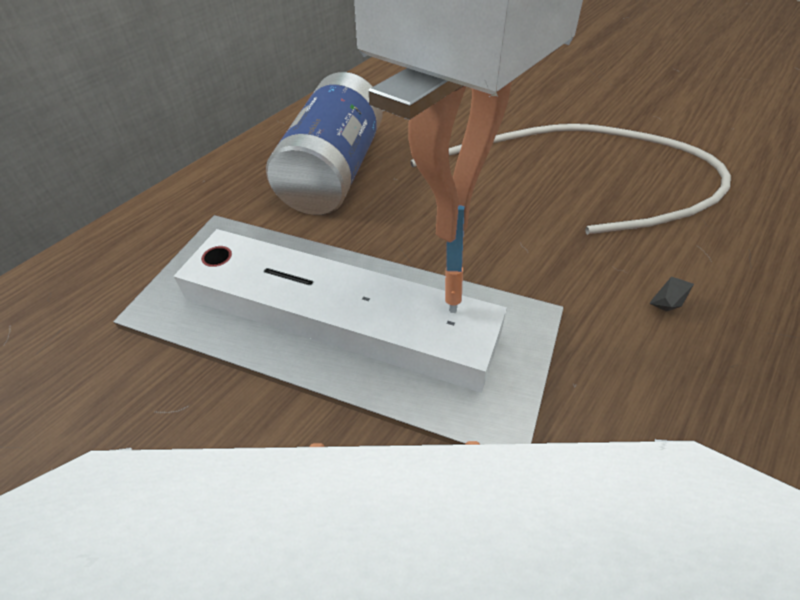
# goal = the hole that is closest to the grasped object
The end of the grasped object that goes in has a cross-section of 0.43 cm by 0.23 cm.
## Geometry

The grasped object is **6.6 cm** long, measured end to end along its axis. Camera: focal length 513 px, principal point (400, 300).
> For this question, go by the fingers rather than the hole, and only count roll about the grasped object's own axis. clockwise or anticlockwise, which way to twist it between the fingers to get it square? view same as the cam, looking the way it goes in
clockwise
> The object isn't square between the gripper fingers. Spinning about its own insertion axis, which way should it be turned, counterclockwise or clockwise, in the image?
clockwise
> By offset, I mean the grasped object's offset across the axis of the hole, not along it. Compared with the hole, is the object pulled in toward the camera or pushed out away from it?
Pushed out
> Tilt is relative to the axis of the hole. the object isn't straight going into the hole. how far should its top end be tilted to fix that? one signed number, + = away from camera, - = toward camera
-9°
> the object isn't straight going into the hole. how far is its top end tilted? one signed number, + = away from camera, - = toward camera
+9°
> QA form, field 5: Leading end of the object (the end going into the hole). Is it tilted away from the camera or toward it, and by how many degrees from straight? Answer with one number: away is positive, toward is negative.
-9°
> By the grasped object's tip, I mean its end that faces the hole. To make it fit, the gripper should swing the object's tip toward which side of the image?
Left
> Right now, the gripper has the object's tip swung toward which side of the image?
Right
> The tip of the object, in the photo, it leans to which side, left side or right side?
right
